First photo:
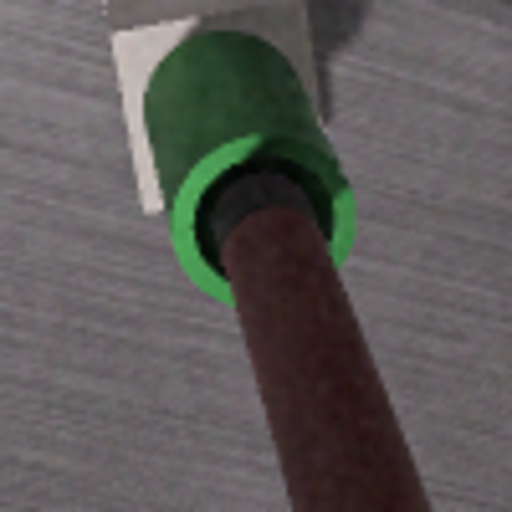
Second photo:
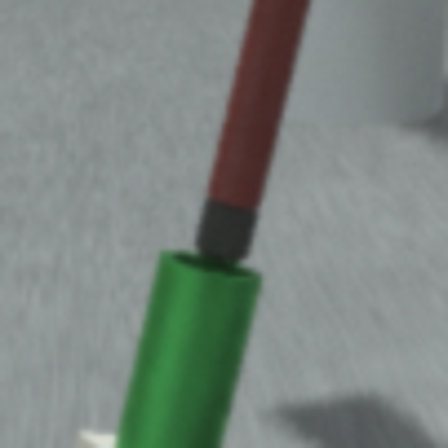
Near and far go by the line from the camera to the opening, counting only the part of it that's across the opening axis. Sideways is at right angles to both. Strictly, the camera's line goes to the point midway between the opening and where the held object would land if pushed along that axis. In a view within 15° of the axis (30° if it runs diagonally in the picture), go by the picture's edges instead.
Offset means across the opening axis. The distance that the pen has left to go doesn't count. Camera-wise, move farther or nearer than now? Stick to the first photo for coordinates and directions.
Farther
